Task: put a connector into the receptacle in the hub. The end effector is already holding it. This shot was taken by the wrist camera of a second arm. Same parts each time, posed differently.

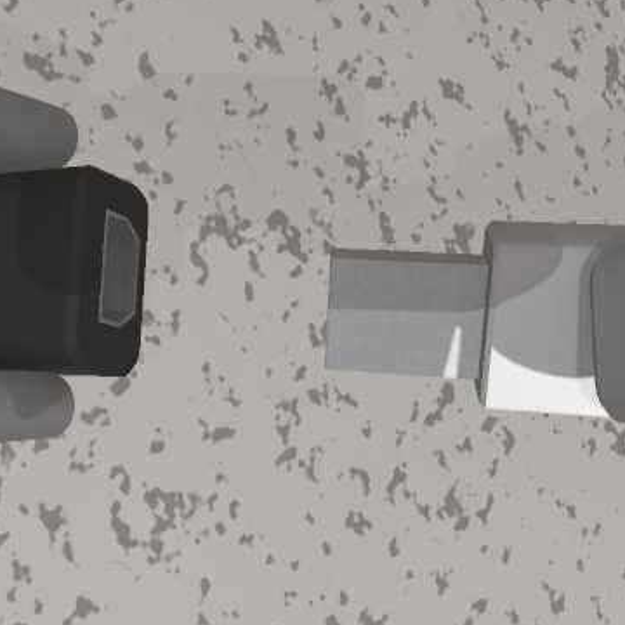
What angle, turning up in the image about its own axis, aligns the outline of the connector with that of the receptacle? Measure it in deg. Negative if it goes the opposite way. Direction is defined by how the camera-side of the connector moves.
26
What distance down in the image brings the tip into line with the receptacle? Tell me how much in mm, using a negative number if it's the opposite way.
-4.8
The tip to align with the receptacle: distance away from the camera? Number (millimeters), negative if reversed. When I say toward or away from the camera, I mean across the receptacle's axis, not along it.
3.3
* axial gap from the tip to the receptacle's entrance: 29.9 mm

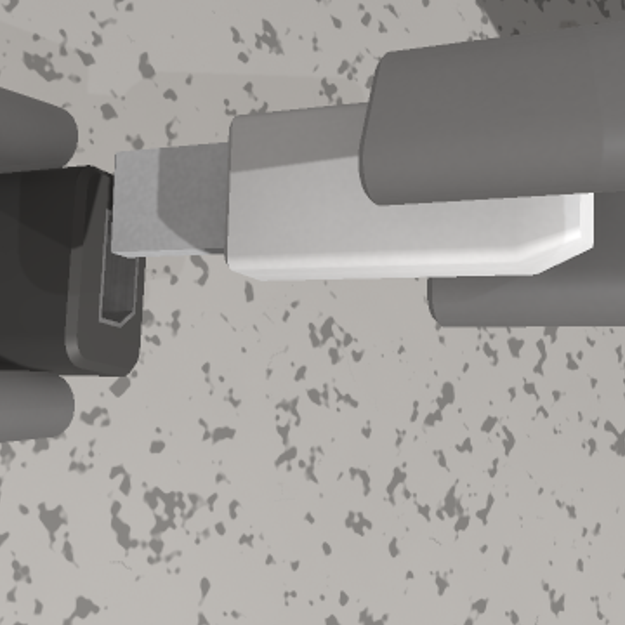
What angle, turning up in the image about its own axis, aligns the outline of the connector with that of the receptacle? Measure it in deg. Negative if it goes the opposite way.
2
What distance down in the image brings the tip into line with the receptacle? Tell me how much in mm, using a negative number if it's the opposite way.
8.4
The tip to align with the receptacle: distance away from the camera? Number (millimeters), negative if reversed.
-1.3
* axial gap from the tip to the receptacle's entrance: 0.5 mm

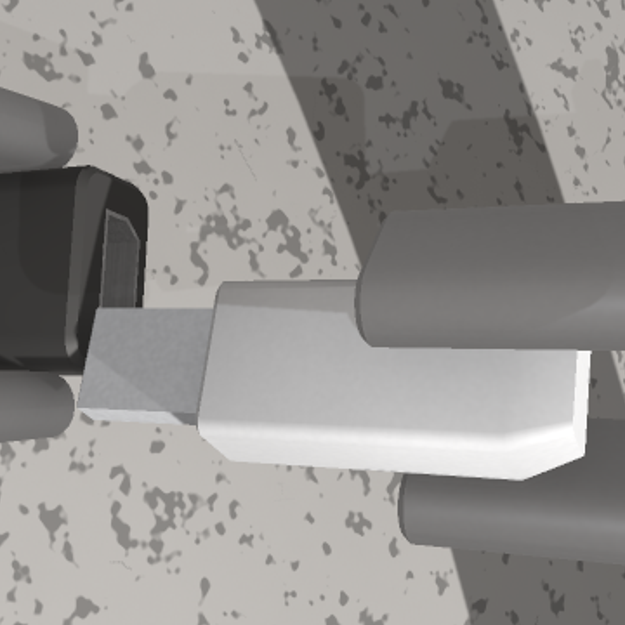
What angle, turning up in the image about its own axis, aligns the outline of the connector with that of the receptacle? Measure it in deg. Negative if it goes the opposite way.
-15
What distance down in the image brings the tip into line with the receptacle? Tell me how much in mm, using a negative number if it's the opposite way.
-12.6
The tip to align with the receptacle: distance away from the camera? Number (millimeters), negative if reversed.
7.7
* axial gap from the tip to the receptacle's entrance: 1.3 mm

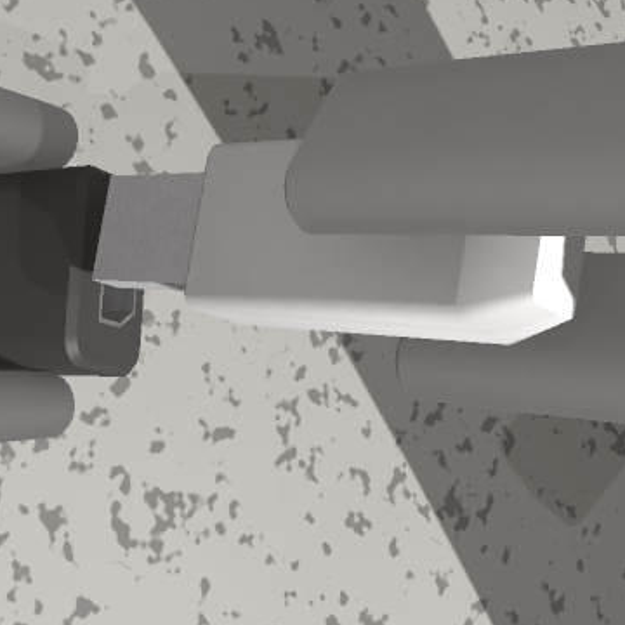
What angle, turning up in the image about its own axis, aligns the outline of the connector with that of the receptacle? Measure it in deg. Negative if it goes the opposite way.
-3
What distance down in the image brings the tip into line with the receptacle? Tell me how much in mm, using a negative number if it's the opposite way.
4.7
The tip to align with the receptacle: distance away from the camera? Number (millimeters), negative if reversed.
6.2
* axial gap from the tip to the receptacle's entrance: 3.9 mm

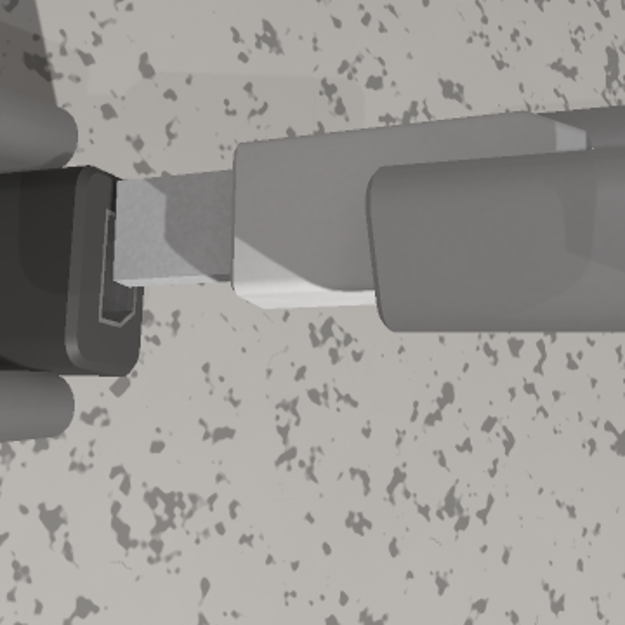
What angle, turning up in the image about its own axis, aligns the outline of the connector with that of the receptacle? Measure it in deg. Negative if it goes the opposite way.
-1
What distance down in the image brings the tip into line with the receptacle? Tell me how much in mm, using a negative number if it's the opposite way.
4.5
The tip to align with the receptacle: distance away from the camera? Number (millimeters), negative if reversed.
-0.9
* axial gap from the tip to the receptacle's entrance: 0.6 mm

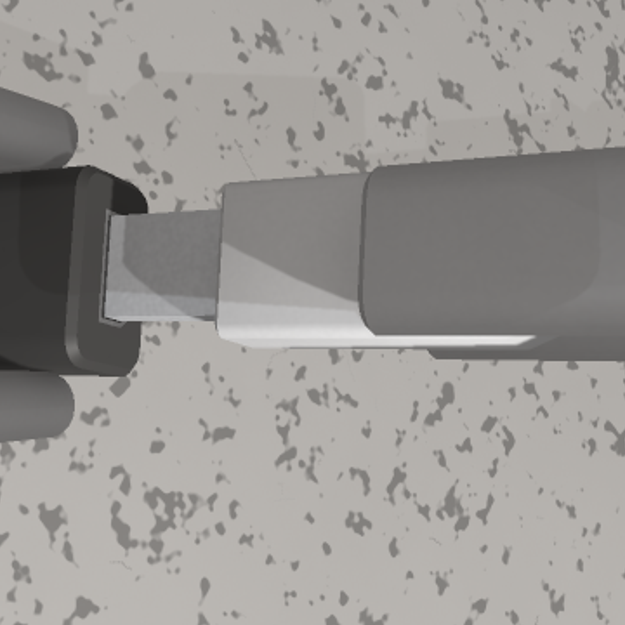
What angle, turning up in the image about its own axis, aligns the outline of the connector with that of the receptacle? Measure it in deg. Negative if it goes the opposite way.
0
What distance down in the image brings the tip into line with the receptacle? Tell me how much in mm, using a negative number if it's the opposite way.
0.0
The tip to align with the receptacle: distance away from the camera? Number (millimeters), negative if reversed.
0.0
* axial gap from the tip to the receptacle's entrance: 0.1 mm

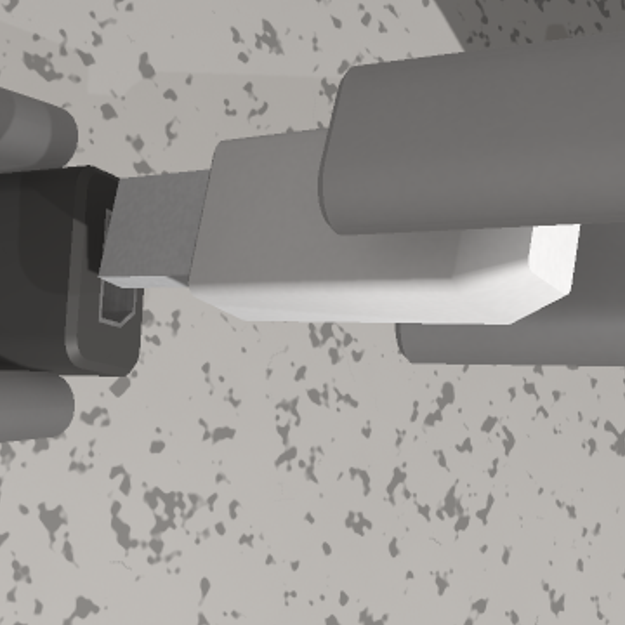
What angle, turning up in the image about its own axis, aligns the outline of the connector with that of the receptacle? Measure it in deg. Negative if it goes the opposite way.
-8
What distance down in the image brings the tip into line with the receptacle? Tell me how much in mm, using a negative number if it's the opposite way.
4.4
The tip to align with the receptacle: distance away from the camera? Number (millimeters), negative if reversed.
2.9
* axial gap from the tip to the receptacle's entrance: 3.0 mm

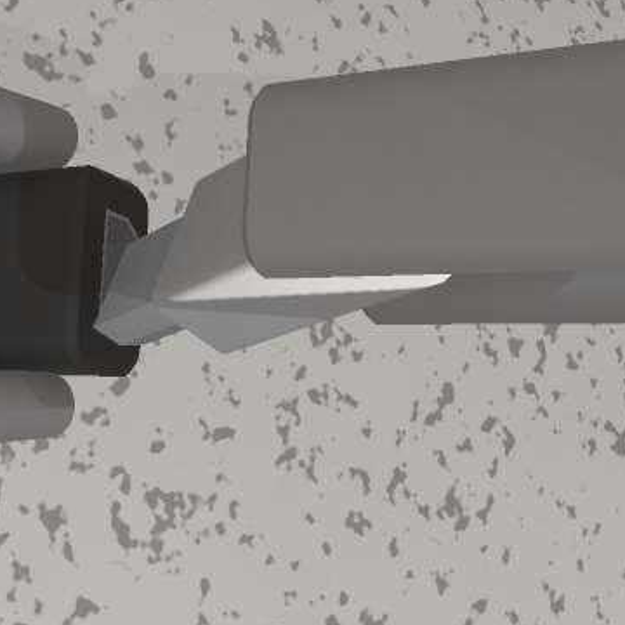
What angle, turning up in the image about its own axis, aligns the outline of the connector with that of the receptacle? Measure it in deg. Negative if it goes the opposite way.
-27
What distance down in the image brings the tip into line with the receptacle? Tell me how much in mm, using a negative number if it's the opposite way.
-4.0
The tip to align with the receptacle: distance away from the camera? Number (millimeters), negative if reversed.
0.9
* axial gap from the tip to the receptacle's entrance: 2.2 mm
